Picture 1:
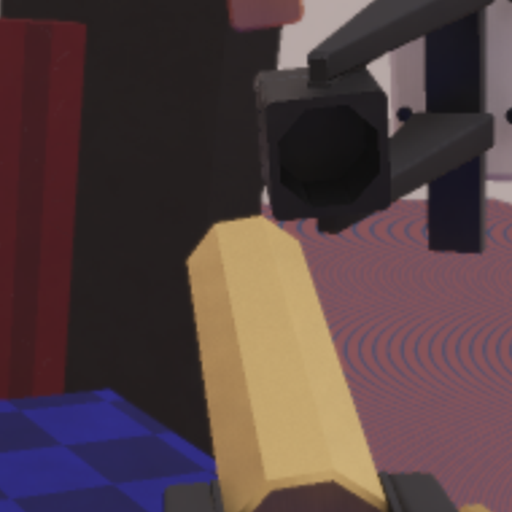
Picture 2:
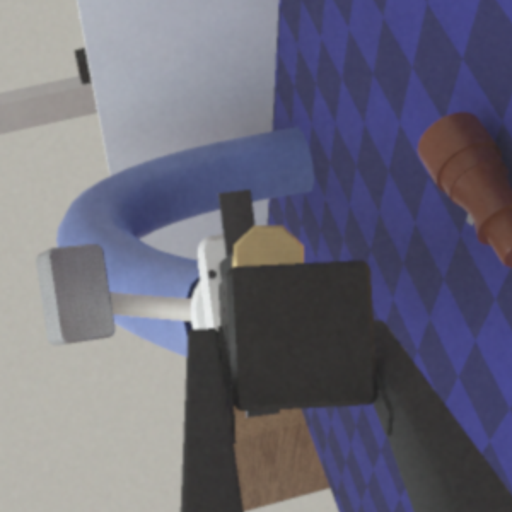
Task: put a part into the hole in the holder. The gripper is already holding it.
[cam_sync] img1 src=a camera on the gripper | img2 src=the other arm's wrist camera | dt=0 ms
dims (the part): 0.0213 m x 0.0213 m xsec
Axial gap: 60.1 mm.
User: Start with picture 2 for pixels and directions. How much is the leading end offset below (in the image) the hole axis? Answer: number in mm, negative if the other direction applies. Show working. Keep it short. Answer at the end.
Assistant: Leading end at [268, 260], hole at [280, 336]
Gap along the axis ≈ 60.1 mm
Pushed straight in, it lands at [294, 236]
Its miss has a component of 100.4 px up in the image
Scale that way ≈ 4.3 px/mm
Offset = 100.4 / 4.3 = 23.3 mm
Answer: -23.3
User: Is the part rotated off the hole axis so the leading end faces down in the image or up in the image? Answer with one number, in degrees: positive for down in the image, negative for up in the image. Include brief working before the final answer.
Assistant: Leading end at [268, 260]
10 mm back along its center line: [267, 263]
If it were straight, that would be at [265, 263]
The difference has a component of 0.7 px down in the image
At about 3.17 px/mm, that's 0.7 / 3.17 = 0.2 mm
Its back end leans asin(0.2 / 10) = 1° that way, so its leading end points up in the image
Answer: -1
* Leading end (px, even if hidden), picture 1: [245, 270]
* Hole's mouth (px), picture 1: [329, 157]
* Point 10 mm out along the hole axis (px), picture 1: [334, 168]
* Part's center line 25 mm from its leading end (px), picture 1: [258, 325]
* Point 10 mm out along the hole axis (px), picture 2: [275, 336]
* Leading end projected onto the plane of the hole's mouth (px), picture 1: [229, 187]
